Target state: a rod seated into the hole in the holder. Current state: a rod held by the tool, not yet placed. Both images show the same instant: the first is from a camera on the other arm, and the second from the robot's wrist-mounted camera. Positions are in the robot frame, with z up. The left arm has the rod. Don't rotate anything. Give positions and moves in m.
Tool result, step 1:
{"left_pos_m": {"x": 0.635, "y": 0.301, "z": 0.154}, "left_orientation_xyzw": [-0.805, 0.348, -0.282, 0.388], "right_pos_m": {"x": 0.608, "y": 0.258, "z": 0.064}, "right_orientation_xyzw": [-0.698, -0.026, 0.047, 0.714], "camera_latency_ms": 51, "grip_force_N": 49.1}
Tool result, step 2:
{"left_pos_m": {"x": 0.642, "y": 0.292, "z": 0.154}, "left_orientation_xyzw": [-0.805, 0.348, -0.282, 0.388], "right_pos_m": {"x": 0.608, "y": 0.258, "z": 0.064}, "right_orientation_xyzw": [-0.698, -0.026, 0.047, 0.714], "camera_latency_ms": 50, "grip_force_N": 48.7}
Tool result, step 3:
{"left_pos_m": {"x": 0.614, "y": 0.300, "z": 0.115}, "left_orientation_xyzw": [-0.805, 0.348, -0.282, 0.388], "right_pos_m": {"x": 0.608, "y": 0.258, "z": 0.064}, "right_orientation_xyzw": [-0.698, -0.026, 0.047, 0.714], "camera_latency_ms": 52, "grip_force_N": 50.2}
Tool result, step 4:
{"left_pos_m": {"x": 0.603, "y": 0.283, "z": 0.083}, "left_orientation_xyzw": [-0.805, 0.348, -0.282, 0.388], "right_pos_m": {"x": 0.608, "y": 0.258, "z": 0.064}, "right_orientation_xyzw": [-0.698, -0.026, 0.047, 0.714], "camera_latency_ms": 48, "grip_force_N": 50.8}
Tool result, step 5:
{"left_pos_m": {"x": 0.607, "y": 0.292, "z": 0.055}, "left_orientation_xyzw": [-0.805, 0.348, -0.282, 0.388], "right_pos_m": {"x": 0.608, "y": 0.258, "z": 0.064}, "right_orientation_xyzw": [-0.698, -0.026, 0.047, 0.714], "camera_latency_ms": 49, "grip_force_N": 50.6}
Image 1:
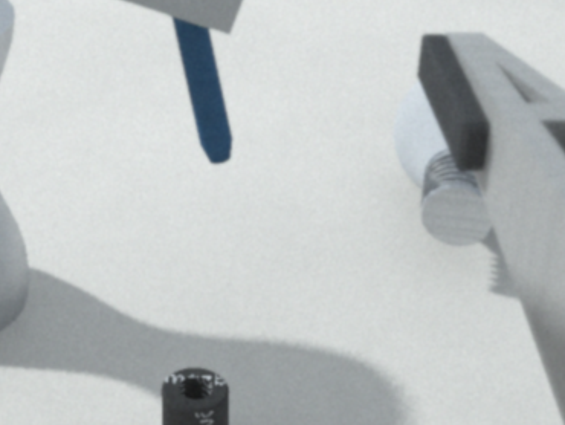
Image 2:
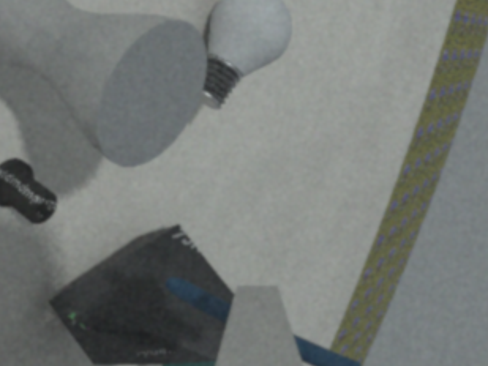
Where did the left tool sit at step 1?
{"x": 0.635, "y": 0.301, "z": 0.154}
